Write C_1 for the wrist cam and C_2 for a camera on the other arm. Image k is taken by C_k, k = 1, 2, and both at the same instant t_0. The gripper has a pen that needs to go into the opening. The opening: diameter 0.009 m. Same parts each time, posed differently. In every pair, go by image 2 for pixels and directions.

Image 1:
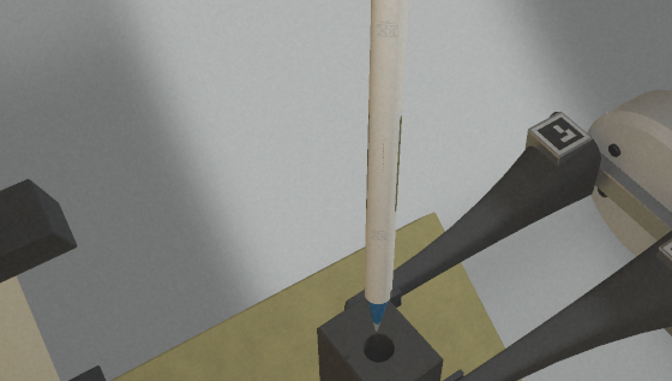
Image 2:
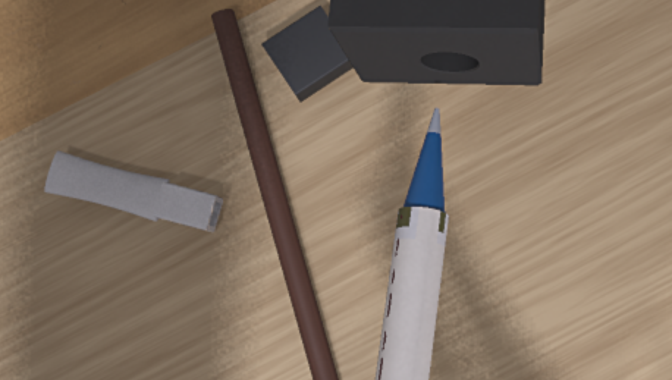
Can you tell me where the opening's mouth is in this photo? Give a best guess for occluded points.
(449, 63)
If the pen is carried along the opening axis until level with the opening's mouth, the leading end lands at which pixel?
(440, 62)

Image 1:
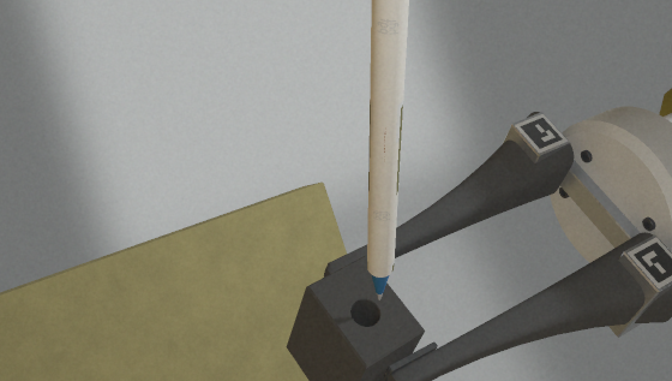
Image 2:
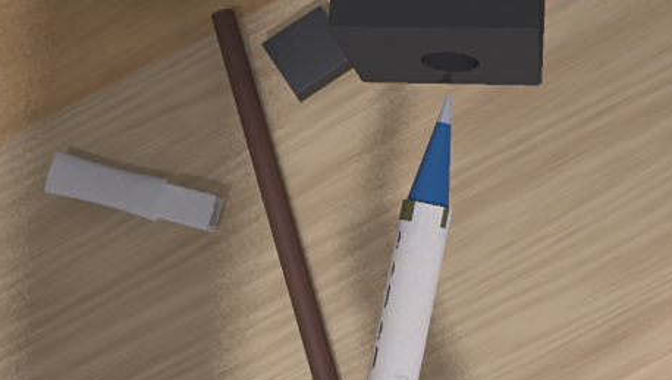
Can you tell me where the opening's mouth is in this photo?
(449, 63)
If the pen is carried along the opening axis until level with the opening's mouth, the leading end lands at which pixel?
(451, 56)

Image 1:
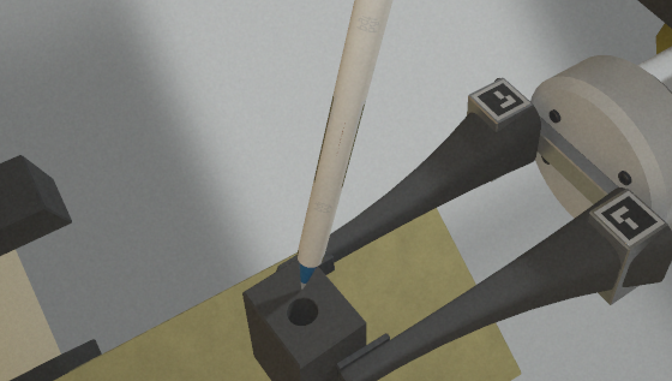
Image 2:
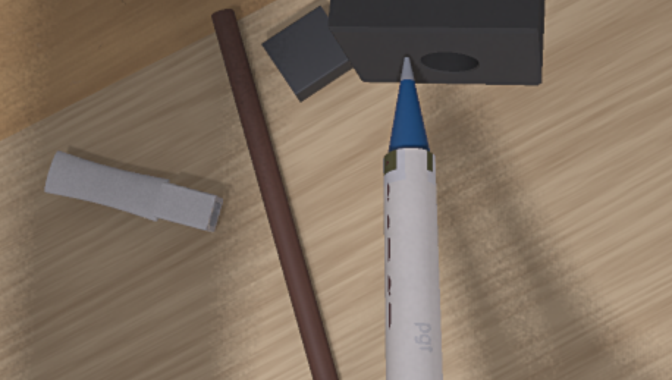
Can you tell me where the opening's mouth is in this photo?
(449, 63)
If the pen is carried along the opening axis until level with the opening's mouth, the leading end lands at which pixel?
(407, 52)

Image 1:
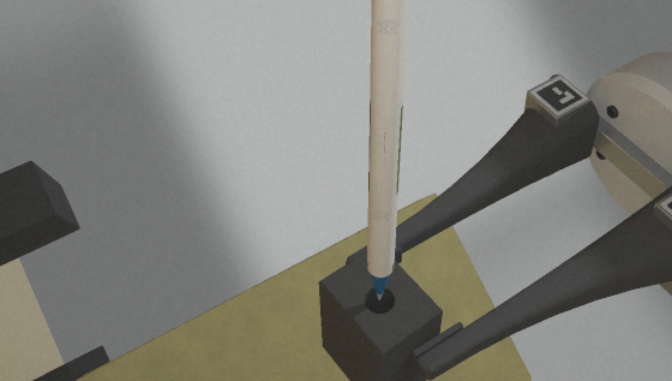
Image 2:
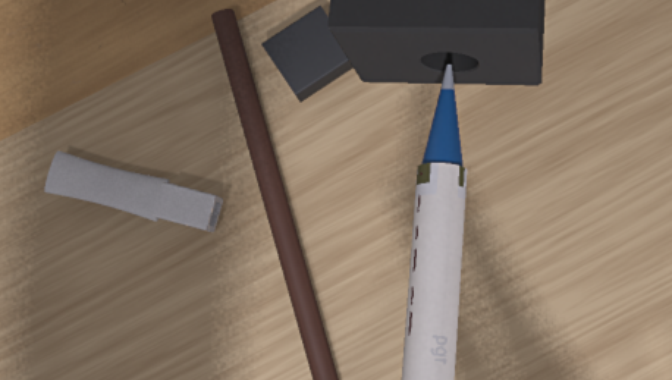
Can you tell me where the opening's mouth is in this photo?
(449, 63)
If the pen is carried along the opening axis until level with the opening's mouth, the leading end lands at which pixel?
(449, 63)
